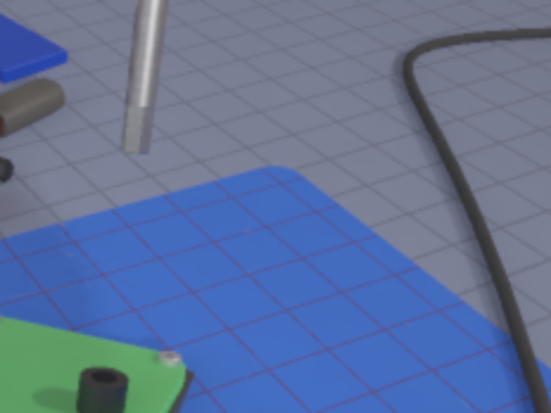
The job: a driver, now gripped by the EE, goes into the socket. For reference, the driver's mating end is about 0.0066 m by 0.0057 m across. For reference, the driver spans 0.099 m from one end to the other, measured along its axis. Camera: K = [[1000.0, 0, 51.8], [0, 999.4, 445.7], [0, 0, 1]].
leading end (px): [134, 151]
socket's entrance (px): [104, 377]
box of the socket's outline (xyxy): [90, 371, 118, 383]
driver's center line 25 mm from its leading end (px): [149, 28]
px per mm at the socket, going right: 4.1
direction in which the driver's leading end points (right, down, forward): [-0.08, 0.87, 0.49]
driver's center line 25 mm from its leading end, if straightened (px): [150, 28]
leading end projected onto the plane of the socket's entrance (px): [106, 375]
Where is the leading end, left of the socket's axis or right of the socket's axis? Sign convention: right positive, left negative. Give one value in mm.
0
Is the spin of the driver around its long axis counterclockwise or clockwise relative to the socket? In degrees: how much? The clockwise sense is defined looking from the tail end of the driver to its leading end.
Can't tell exactly from this view: somewhere between 29° clockwise and 7° counterclockwise. A closer look or another angle would help.
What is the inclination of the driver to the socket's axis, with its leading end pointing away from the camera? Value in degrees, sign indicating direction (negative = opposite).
0
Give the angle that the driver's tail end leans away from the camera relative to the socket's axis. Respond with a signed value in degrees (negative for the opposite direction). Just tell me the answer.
0
